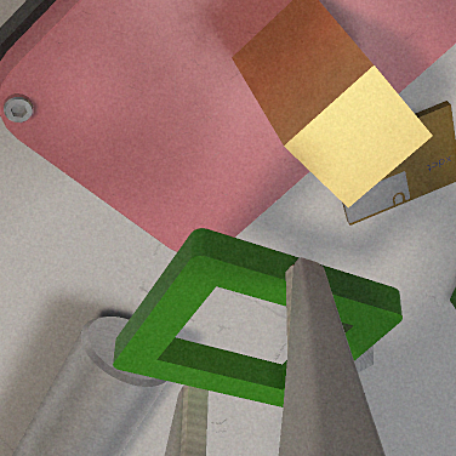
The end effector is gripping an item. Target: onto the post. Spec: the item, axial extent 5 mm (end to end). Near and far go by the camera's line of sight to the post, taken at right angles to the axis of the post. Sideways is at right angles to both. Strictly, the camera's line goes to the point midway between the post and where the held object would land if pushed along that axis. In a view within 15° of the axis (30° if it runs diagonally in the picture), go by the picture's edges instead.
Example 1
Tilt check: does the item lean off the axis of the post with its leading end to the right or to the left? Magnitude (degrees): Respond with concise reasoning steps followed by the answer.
Leading end at [252, 316]
10 mm back along its center line: [252, 369]
If it were straight, that would be at [270, 357]
The difference has a component of 22.1 px to the left
At about 6.3 px/mm, that's 22.1 / 6.3 = 3.5 mm
Its back end leans asin(3.5 / 10) = 20° that way, so its leading end points to the right
Final answer: 20° right

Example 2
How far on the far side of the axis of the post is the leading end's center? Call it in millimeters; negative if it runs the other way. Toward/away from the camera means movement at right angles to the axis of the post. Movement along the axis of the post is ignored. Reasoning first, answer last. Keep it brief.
Leading end at [252, 316], post at [360, 140]
Gap along the axis ≈ 17.8 mm
Pushed straight on, it lands at [225, 252]
Its miss has a component of 30.7 px further from the camera
Scale that way ≈ 4.44 px/mm
Offset = 30.7 / 4.44 = 6.9 mm
Final answer: 6.9

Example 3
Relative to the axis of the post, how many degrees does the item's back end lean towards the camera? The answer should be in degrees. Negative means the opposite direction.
-7

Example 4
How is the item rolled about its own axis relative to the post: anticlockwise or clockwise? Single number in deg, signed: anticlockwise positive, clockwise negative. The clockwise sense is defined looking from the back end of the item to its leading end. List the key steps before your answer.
Across its leading end, its midline runs from [150, 288] to [344, 341]
Matched to the post, that would run from [179, 265] to [314, 359]
So it's rolled about 25° anticlockwise
Final answer: 25

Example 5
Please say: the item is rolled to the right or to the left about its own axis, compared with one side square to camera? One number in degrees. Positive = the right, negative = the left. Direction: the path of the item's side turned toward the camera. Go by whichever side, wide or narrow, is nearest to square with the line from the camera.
26
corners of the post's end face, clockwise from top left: [283, 146], [374, 65], [432, 135], [348, 207]
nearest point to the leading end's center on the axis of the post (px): [401, 197]
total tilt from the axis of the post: 22°
